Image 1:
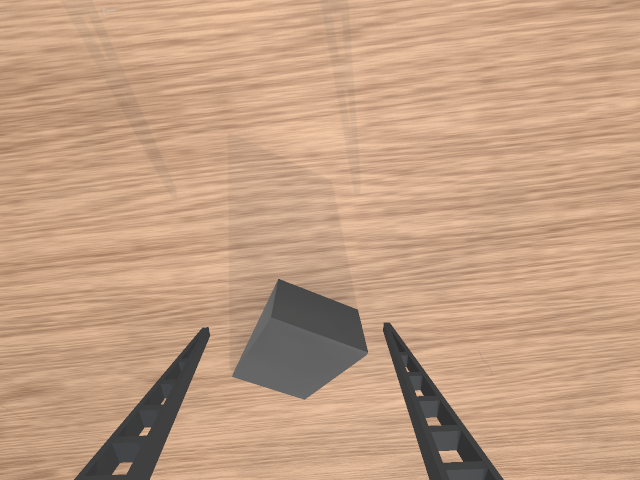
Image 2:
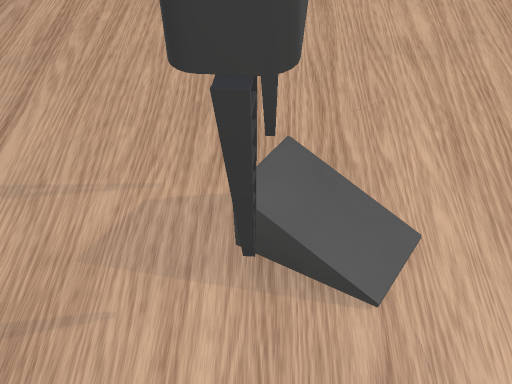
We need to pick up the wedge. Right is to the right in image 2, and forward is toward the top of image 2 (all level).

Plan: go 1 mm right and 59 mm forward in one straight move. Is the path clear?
No.
